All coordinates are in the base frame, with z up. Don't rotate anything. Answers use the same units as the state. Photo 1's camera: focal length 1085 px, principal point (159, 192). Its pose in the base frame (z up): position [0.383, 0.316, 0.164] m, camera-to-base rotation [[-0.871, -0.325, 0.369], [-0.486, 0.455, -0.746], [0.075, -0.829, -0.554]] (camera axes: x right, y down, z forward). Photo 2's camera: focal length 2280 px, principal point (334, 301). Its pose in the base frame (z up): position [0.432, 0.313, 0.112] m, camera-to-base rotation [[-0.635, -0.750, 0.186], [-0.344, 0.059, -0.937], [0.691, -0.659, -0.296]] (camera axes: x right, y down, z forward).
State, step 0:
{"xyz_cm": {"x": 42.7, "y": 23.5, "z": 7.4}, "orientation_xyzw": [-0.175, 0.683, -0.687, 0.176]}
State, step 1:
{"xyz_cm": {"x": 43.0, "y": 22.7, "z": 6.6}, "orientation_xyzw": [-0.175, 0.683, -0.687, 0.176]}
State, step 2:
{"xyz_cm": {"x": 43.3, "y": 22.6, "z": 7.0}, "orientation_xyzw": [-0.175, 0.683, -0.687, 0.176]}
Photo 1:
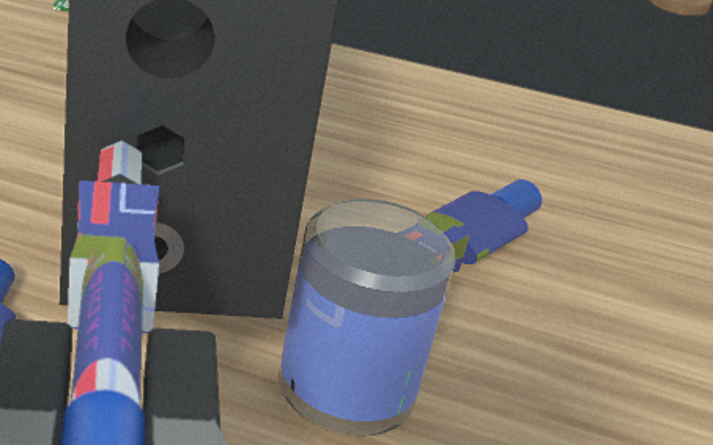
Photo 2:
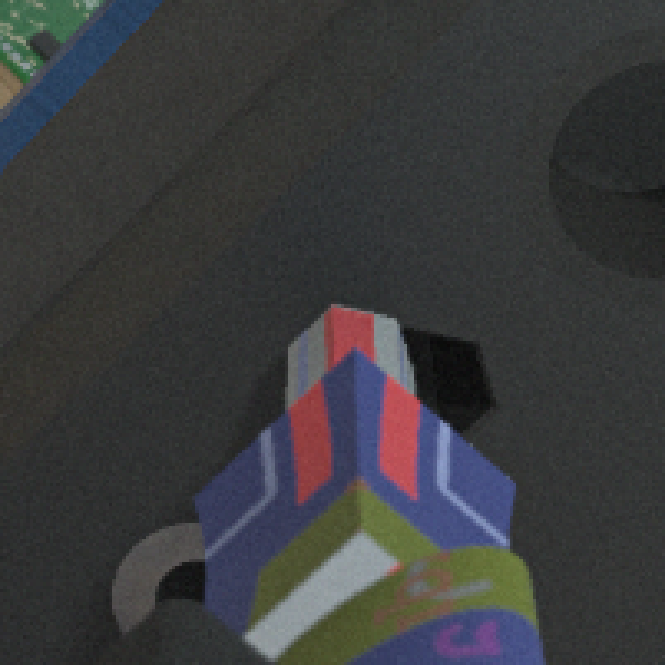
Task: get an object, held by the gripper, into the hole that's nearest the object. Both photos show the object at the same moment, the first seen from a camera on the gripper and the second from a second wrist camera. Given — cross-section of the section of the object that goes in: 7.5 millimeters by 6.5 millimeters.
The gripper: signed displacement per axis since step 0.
{"x": 0.6, "y": -0.9, "z": -0.4}
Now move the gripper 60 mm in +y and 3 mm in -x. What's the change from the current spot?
{"x": -0.3, "y": 6.0, "z": 0.0}
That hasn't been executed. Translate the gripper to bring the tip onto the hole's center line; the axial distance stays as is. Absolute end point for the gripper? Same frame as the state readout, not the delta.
{"x": 42.7, "y": 22.3, "z": 7.0}
